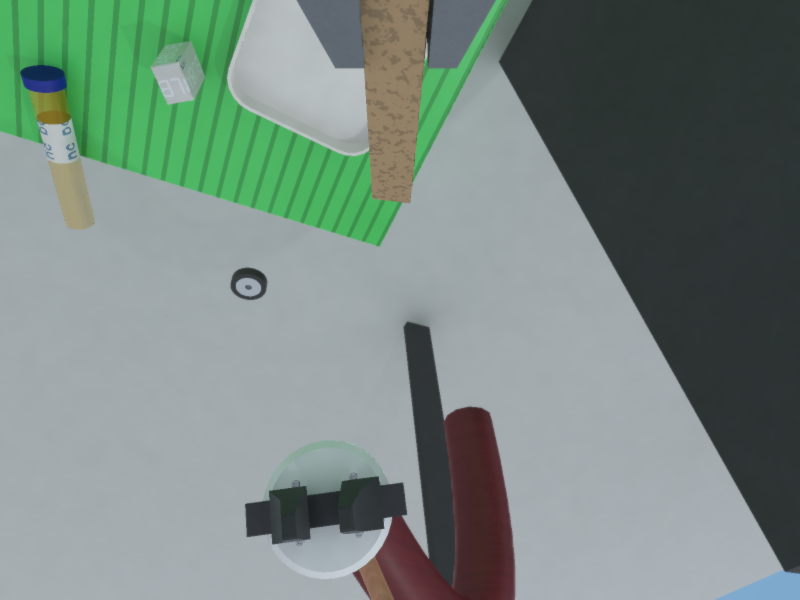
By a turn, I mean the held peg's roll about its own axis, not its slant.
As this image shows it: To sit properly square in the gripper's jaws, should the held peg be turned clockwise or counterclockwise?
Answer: Counterclockwise
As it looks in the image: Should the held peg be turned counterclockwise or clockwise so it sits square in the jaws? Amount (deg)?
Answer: Counterclockwise, 7°
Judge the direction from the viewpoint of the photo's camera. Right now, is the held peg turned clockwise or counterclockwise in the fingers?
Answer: Clockwise
